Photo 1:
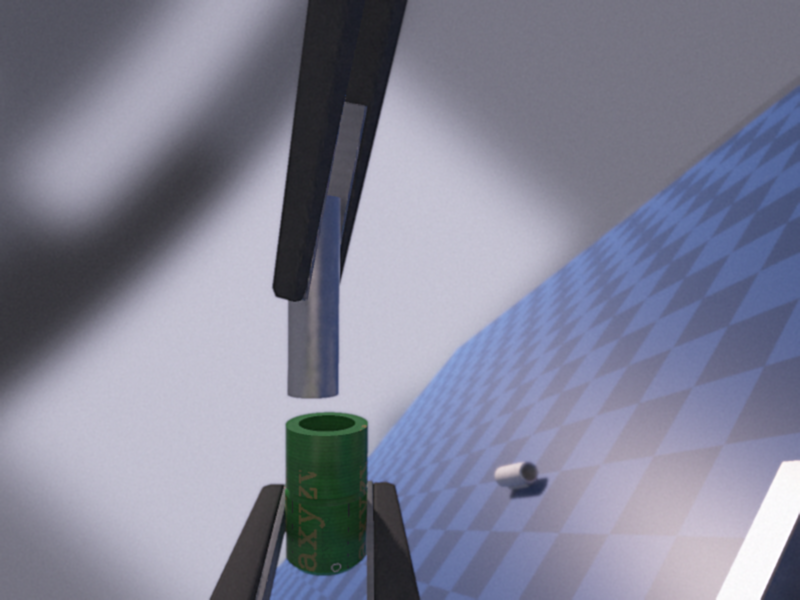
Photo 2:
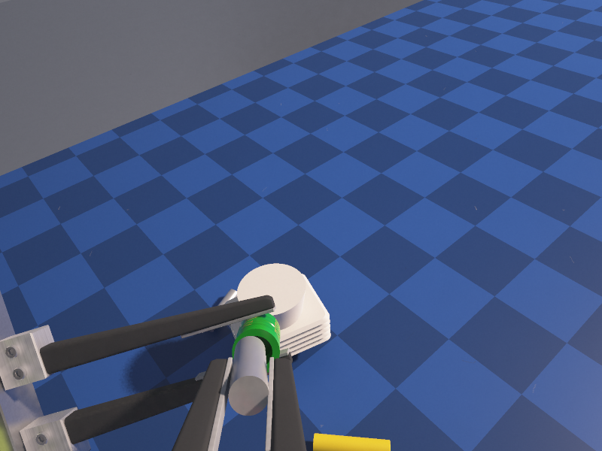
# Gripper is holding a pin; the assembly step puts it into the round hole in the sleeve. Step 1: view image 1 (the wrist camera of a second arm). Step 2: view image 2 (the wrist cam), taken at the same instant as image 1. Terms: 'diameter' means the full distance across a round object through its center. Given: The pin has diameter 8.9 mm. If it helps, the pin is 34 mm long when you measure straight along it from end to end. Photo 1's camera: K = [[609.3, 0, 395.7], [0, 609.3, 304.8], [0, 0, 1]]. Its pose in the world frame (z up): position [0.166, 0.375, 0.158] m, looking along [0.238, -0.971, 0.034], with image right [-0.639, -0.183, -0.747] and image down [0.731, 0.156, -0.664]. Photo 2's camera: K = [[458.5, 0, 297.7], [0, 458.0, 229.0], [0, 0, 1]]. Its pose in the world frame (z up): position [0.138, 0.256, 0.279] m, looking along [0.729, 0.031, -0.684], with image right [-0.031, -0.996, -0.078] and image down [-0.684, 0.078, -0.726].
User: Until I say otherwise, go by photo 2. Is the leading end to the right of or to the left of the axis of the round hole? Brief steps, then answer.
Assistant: Leading end at (250, 351), round hole at (256, 352)
Gap along the axis ≈ 5.3 mm
Pushed straight in, it lands at (251, 345)
Its miss has a component of 5.9 px to the left
Scale that way ≈ 3.29 px/mm
Offset = 5.9 / 3.29 = 1.8 mm
Final answer: Left
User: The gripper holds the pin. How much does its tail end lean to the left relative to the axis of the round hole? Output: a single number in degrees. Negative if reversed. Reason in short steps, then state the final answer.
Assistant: Leading end at (250, 351)
30 mm back along its center line: (249, 389)
If it were straight, that would be at (240, 392)
The difference has a component of 7.4 px to the right
At about 4.41 px/mm, that's 7.4 / 4.41 = 1.7 mm
Its tail end leans asin(1.7 / 30) = 3° that way, so its leading end points to the left
Final answer: -3
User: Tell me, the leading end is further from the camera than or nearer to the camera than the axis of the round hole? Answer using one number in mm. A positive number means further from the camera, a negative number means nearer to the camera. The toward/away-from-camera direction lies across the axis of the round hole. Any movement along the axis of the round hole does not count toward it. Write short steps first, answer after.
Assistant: Photo 2: leading end at (250, 351), round hole at (256, 352)
Photo 1: leading end at (313, 394), round hole at (327, 422)
Let g be the gap along the axis, d the offset away from photo 2's camera, and s the offset to the right in photo 2
s ≈ -1.8 mm
In photo 2 it looks -0.1 mm out along the axis: 0.31 g + 0.95 d + 0.02 s = -0.1
In photo 1 it looks 4.9 mm out along the axis: 0.96 g - 0.15 d + 0.24 s = 4.9
Solving: g = 5.3 mm, d = -1.8 mm
Final answer: -1.8
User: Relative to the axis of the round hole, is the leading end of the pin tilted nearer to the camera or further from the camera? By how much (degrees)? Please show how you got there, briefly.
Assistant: Leading end at (250, 351)
30 mm back along its center line: (249, 389)
If it were straight, that would be at (240, 392)
The difference has a component of 4.4 px nearer to the camera
At about 4.33 px/mm, that's 4.4 / 4.33 = 1.0 mm
Its tail end leans asin(1.0 / 30) = 2° that way, so its leading end points further from the camera
Final answer: Further, 2°
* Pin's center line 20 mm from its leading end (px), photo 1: (313, 278)
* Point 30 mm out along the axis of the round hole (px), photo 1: (328, 251)
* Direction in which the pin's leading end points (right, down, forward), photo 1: [-0.01, 1.00, 0.03]
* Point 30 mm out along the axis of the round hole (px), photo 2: (248, 391)
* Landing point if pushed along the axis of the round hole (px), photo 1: (313, 424)
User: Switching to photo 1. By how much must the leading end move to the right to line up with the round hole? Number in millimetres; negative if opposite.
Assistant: 2.4
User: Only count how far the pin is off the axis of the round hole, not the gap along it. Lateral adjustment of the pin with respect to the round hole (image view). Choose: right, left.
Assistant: Right
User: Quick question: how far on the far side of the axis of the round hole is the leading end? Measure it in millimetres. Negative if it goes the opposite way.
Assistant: -0.5
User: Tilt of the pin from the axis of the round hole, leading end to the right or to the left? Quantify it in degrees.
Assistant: 0°
